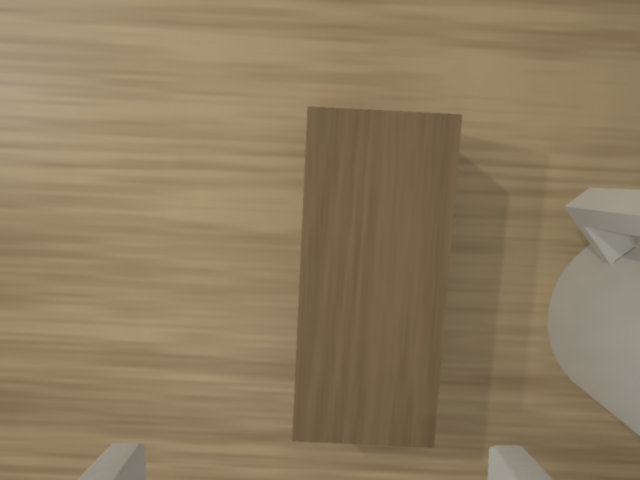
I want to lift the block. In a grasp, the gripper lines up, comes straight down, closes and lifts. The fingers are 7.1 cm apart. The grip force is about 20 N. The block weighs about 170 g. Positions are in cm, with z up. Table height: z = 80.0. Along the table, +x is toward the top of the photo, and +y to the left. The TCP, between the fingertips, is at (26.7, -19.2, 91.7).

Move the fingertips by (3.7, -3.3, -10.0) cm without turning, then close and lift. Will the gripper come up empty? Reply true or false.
true

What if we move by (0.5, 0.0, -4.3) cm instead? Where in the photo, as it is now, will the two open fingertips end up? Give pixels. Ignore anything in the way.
(196, 364) and (438, 366)
